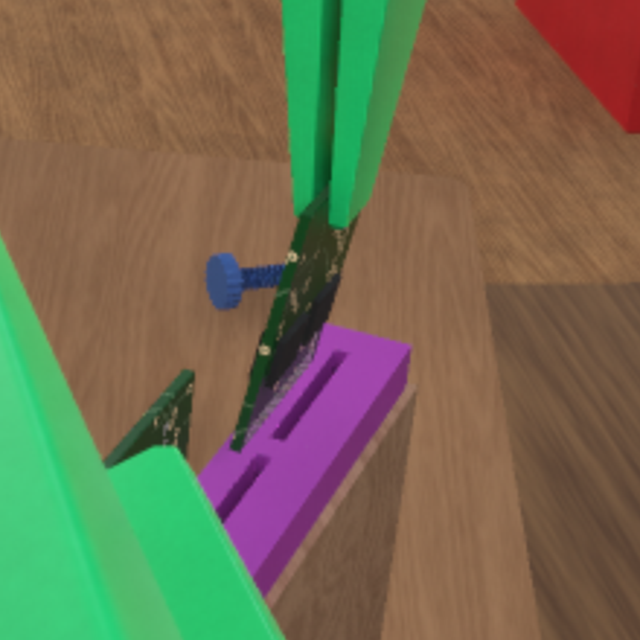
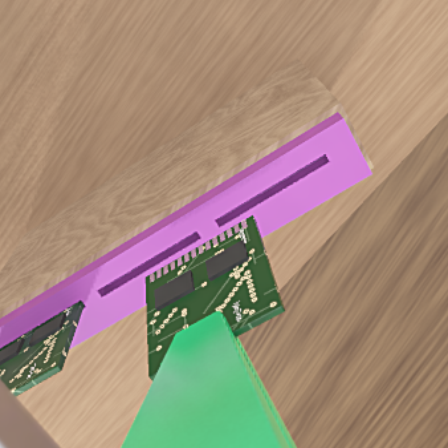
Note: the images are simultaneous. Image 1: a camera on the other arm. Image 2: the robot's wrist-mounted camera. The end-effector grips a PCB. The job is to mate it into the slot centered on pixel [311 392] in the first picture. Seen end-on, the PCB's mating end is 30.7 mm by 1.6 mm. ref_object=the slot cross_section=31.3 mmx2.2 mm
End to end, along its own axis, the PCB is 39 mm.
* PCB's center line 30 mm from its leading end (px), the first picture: (327, 227)
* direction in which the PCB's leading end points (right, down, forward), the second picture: [-0.09, -0.58, 0.81]
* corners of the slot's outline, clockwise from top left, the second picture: (214, 220), (325, 154), (329, 161), (219, 227)
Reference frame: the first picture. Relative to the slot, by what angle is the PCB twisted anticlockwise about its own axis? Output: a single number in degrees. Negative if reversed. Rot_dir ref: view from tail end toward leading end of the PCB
-1
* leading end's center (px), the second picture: (199, 248)
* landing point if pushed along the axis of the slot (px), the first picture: (266, 456)
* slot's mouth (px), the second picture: (271, 191)
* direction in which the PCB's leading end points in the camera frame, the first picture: [-0.18, 0.84, 0.51]
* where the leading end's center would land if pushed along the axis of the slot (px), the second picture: (199, 235)
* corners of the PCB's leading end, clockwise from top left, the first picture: (302, 357), (312, 361), (239, 454), (228, 449)
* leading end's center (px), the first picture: (272, 404)
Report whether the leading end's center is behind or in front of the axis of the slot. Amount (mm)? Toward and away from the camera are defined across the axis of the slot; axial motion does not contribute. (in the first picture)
in front, 20.4 mm
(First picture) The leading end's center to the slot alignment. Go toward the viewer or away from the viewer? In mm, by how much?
away, 20.4 mm
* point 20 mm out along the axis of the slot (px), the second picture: (279, 218)
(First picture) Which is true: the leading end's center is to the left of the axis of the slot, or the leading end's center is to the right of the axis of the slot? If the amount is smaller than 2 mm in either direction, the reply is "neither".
left
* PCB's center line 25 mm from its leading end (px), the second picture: (209, 306)
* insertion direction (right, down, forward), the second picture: [0.00, -0.47, 0.88]
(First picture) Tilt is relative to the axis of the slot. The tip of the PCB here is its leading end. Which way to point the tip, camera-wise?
Toward the camera.
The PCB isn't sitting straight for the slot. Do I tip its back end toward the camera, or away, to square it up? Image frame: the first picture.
Away
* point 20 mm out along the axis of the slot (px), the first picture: (325, 277)
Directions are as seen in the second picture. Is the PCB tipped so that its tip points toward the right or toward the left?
Its tip points toward the left.
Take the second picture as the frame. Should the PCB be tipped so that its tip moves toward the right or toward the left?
Its tip should move toward the right.
